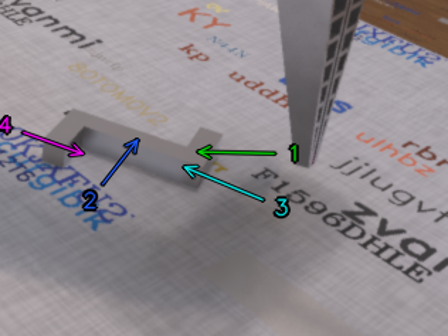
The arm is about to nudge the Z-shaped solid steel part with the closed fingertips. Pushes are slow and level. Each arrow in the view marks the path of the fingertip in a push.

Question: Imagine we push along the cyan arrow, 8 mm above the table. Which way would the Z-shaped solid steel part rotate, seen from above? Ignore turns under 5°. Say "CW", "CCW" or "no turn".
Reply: no turn
